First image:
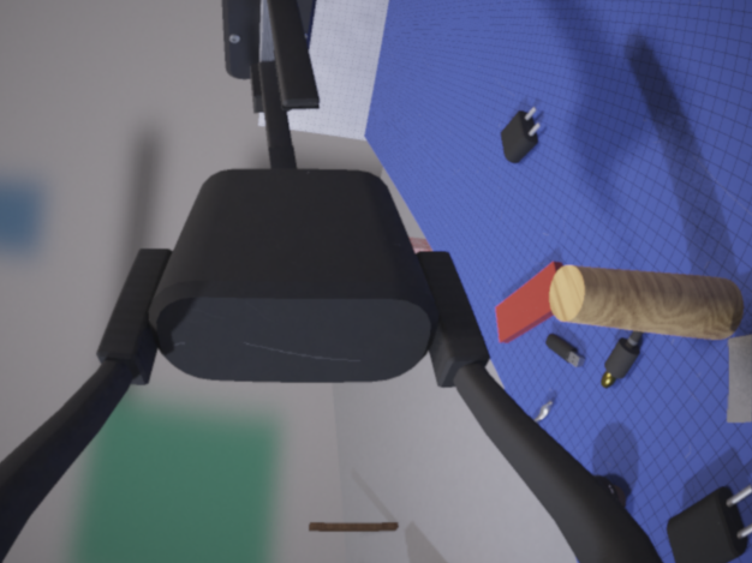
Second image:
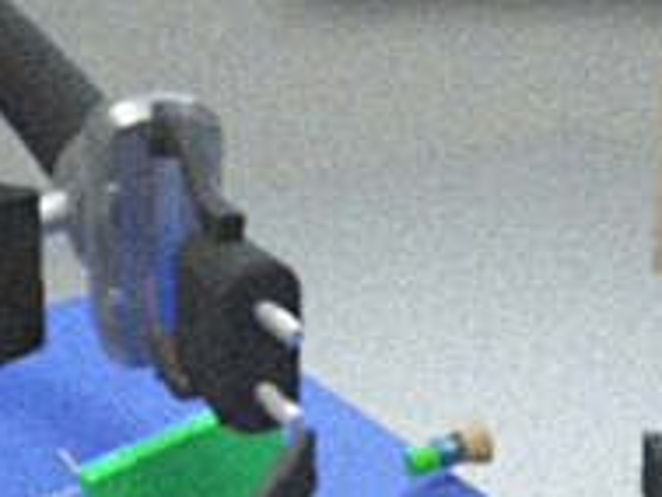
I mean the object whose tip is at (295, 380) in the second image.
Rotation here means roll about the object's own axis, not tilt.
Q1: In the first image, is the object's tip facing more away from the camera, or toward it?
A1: Away
